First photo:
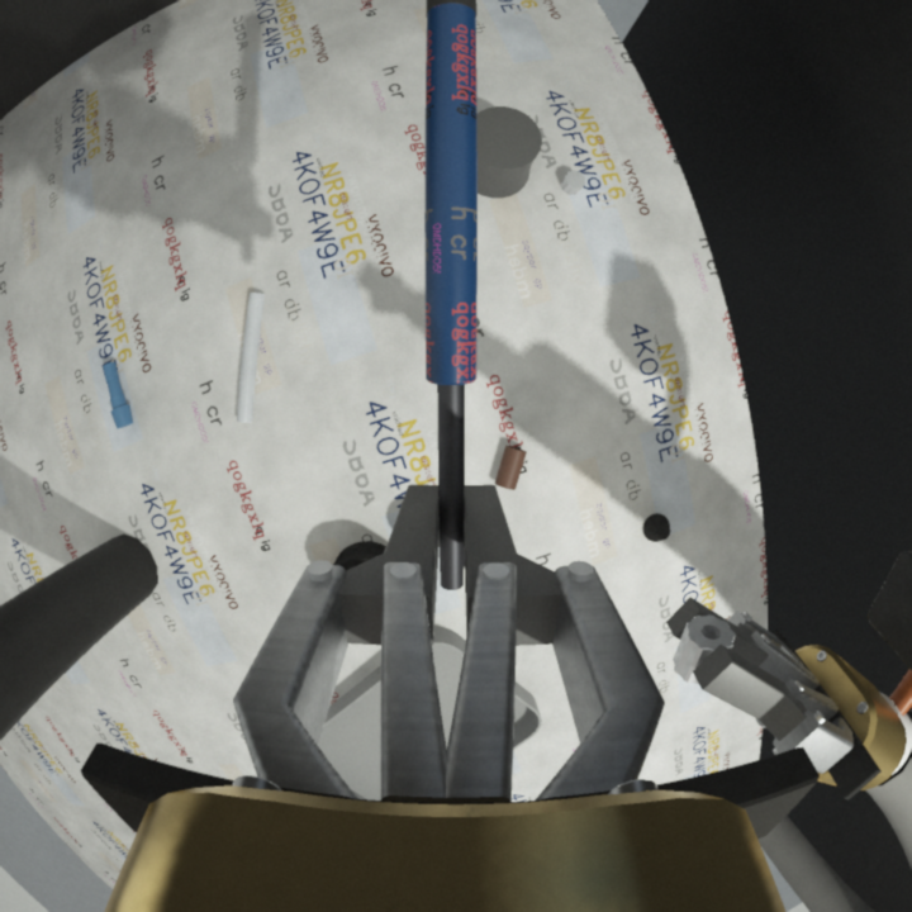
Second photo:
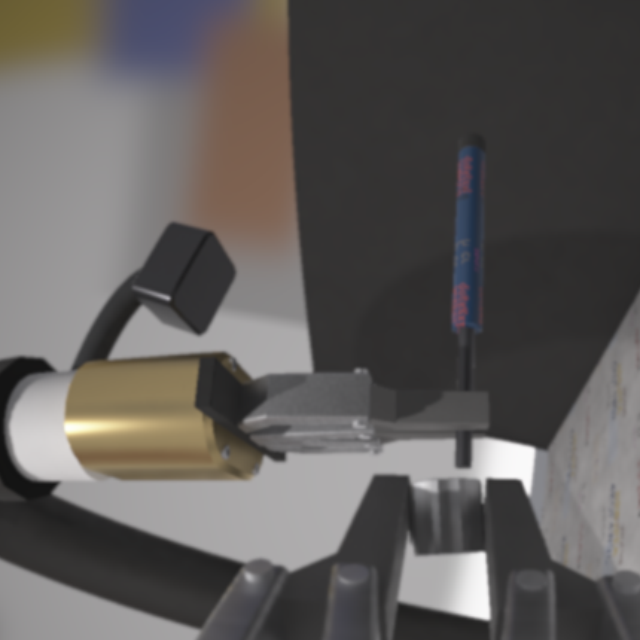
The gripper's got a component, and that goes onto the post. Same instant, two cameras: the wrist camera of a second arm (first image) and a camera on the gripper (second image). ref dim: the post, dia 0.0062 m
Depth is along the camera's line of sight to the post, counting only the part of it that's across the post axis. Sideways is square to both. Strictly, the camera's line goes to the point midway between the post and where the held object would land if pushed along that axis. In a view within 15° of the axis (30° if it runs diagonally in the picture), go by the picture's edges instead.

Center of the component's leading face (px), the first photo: (711, 632)
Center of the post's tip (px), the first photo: (451, 583)
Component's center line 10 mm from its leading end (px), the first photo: (701, 654)
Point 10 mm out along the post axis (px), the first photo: (452, 613)
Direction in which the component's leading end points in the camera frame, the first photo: [0.00, -0.91, -0.41]
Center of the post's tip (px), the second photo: (463, 467)
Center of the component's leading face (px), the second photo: (444, 483)
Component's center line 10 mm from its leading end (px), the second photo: (447, 529)
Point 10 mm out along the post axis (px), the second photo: (462, 495)
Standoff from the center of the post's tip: 17 mm
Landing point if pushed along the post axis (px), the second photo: (447, 406)
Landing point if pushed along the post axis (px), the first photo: (726, 584)
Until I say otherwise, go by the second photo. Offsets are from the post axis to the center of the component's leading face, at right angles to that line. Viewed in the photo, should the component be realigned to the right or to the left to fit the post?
Right
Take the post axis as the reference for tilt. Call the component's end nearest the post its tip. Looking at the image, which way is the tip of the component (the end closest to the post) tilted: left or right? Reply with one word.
left
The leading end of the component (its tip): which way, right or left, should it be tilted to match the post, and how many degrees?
Right, 5.3°
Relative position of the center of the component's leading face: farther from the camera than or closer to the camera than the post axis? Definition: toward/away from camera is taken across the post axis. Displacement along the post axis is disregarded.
Closer
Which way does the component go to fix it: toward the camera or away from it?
Away from the camera, 77 mm.
